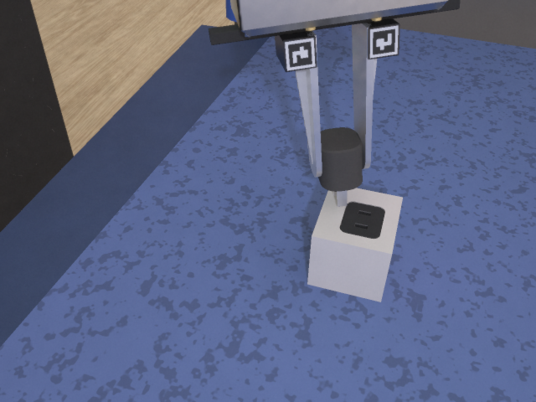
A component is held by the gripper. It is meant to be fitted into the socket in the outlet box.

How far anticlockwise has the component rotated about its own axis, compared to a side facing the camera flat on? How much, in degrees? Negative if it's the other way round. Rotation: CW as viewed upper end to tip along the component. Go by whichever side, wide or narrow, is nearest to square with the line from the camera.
10
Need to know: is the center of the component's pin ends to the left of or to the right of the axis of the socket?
Left
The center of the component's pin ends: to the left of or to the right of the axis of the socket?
Left
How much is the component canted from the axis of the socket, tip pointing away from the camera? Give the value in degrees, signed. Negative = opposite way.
-6
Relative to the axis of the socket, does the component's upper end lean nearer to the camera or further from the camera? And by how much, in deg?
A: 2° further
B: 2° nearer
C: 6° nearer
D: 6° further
D
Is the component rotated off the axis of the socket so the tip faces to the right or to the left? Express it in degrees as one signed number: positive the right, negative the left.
8
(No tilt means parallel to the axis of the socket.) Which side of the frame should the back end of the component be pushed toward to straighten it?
Right
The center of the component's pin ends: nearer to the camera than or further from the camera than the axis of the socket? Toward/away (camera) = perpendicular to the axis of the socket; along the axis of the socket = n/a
Further
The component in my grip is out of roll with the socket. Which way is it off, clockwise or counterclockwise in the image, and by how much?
Counterclockwise, by 23°.
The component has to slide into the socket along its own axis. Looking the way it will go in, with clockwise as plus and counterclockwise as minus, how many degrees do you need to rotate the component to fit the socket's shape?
+23°
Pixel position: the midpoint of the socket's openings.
(362, 219)
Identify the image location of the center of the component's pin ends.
(340, 200)
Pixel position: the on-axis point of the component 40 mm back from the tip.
(338, 146)
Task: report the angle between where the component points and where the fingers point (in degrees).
0°
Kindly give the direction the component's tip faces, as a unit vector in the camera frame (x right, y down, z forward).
[0.10, 0.83, 0.55]
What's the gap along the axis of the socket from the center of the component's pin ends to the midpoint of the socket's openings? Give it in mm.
1.3 mm
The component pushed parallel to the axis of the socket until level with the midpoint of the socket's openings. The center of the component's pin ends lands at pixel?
(340, 202)
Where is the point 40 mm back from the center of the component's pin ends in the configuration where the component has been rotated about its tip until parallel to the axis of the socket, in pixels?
(346, 150)
